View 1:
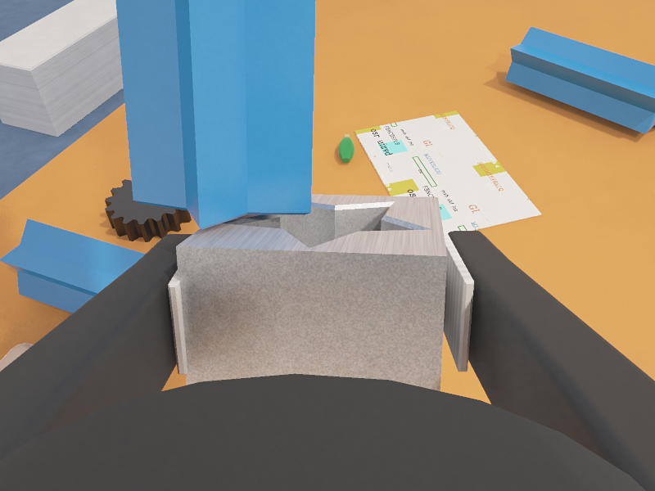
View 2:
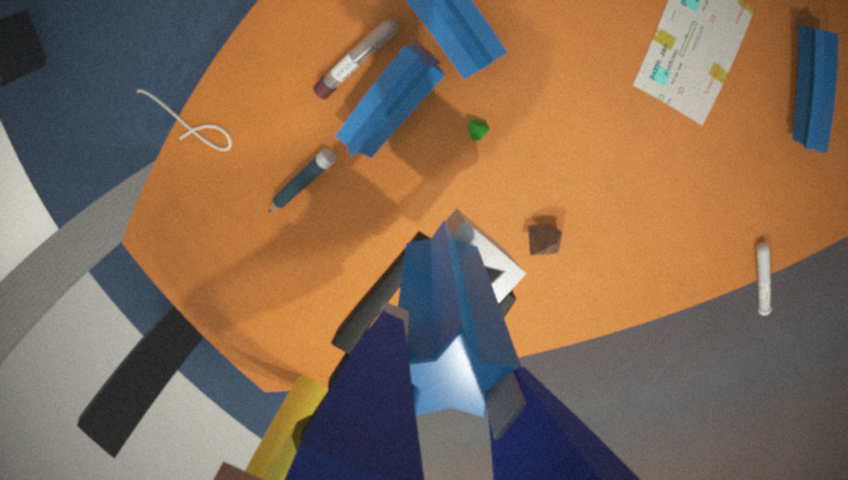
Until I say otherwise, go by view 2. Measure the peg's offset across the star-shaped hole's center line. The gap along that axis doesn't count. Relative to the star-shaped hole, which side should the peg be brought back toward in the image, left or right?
Right
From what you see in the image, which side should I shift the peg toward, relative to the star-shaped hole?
The right
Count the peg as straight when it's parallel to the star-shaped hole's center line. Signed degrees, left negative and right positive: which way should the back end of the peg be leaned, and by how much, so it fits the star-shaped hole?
+3°
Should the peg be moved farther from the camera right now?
Yes
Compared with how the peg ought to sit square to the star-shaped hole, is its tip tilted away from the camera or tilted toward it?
Toward it
